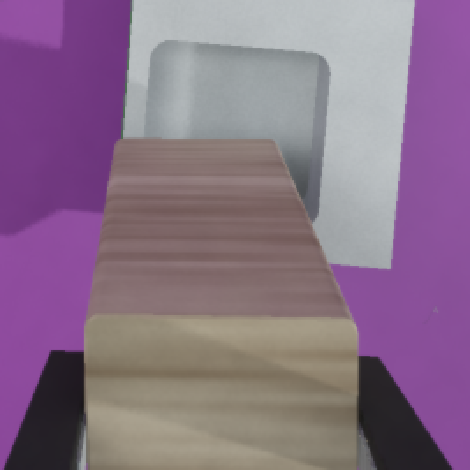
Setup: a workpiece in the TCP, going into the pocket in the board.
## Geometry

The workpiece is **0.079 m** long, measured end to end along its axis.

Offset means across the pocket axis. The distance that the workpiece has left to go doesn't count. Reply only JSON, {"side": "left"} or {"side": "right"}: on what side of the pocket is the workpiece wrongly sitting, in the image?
{"side": "left"}
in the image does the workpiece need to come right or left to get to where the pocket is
right
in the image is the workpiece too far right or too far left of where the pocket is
too far left
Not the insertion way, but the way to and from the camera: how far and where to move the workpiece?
15 mm closer to the camera
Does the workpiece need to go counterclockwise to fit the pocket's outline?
No
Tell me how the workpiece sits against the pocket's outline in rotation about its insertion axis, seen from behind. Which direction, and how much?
Counterclockwise, 5 degrees
